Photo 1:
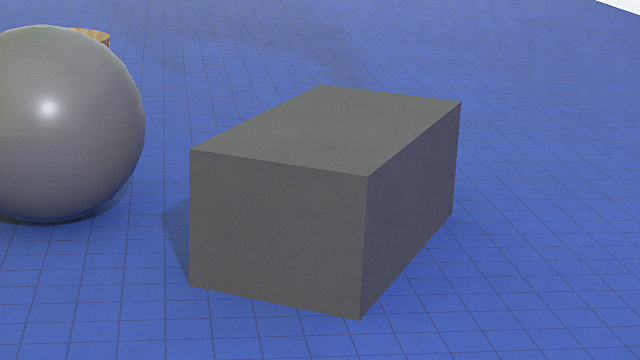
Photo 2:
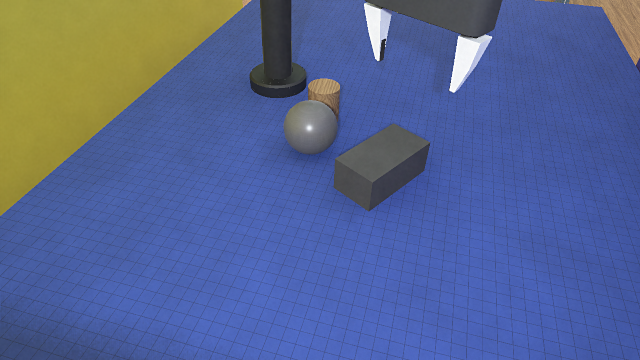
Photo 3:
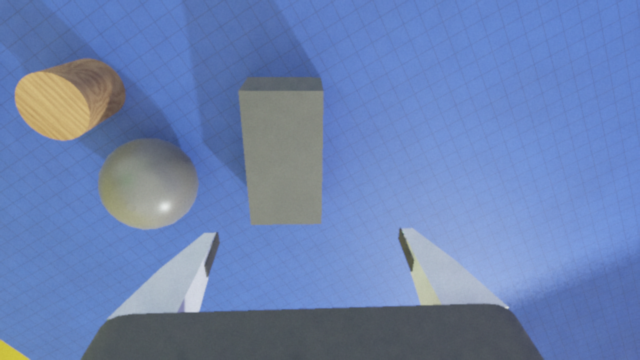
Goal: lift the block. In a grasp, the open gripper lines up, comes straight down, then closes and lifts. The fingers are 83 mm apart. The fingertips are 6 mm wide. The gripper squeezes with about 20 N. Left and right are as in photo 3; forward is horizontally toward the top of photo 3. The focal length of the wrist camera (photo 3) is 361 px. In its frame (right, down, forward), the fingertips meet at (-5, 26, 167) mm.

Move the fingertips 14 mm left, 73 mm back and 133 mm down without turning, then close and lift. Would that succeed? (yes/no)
no

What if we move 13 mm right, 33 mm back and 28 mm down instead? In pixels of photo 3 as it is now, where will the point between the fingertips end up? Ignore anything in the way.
(332, 253)

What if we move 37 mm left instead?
(229, 236)

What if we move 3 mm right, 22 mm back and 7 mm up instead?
(317, 281)
